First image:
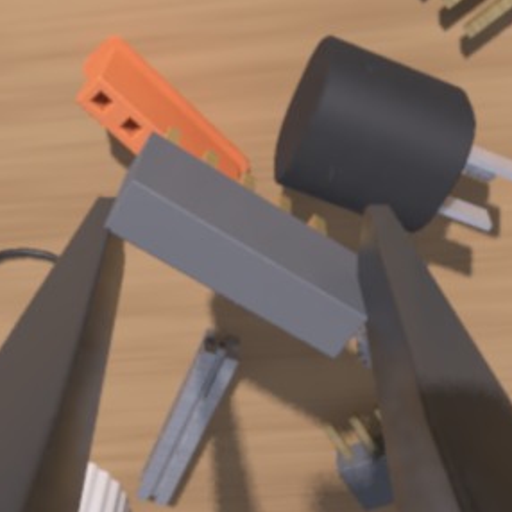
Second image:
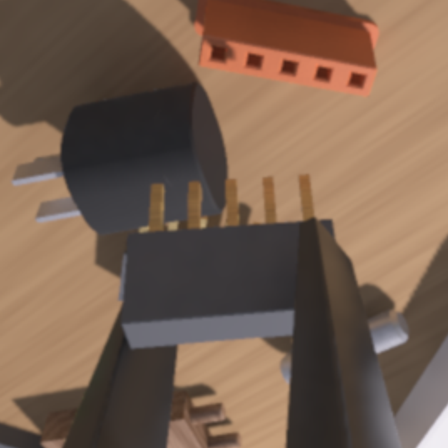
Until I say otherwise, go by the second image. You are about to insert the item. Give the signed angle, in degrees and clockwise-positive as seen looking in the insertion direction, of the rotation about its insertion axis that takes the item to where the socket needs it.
+14°

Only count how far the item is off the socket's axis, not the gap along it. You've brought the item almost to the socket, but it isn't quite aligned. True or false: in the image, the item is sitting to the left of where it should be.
True

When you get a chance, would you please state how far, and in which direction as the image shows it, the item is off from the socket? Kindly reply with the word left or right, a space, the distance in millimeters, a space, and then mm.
left 12.1 mm

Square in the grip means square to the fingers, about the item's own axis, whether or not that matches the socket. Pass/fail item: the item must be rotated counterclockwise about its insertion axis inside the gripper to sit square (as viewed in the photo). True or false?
True

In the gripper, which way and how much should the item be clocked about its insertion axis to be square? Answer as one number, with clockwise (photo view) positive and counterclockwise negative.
-31°

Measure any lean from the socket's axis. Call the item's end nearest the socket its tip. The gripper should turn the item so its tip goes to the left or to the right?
So the tip goes to the right.

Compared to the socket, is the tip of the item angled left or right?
Left.

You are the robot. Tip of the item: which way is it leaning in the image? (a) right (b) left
b

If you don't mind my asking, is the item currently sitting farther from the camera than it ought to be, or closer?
farther

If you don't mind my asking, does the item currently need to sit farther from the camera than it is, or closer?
closer

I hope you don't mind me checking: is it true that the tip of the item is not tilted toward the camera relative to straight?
No

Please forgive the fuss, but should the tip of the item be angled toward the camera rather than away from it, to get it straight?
No
